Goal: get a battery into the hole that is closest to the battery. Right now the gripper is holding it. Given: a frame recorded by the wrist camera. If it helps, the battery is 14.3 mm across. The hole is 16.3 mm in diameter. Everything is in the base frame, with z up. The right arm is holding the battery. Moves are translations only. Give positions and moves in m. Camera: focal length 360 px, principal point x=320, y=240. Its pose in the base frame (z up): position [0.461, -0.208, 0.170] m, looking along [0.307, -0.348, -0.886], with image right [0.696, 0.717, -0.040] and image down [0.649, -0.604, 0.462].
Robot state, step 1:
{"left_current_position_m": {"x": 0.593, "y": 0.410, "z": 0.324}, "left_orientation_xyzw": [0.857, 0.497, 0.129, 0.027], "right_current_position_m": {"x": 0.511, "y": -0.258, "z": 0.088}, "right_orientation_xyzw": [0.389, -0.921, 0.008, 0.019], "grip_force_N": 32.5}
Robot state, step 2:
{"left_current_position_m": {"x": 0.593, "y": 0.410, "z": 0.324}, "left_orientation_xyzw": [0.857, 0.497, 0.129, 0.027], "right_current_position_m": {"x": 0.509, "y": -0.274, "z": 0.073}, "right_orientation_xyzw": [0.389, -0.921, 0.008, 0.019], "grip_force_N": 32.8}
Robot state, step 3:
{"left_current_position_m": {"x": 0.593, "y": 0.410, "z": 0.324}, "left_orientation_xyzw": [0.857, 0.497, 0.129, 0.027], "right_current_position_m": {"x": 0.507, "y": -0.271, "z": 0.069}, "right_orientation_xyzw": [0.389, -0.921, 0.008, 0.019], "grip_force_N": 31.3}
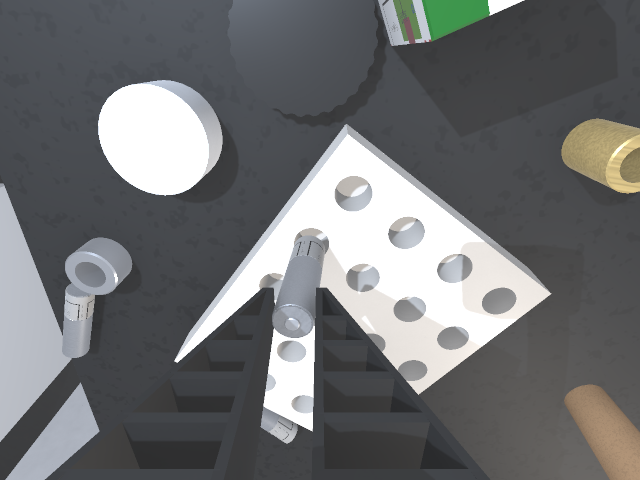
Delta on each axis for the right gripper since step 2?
{"x": -0.002, "y": 0.003, "z": -0.004}

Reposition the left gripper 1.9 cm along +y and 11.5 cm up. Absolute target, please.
{"x": 0.593, "y": 0.429, "z": 0.439}

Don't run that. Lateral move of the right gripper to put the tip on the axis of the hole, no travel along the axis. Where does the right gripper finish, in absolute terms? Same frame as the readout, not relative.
{"x": 0.507, "y": -0.270, "z": 0.069}
